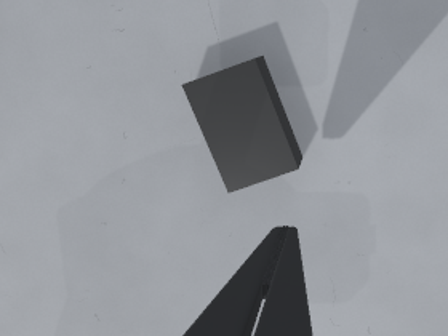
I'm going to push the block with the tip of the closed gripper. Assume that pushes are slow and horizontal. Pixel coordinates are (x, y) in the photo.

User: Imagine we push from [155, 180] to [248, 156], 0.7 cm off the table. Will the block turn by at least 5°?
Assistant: Yes.
